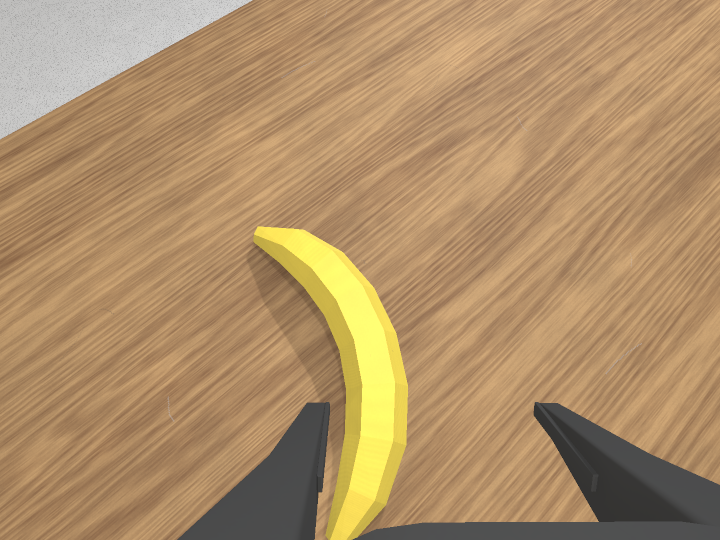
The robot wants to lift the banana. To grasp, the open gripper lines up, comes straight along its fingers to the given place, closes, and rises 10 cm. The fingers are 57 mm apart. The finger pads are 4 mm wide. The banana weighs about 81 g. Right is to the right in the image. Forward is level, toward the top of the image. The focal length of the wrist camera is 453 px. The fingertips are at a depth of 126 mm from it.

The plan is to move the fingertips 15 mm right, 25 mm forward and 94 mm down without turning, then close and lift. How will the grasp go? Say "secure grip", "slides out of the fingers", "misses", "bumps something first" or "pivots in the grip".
bumps something first
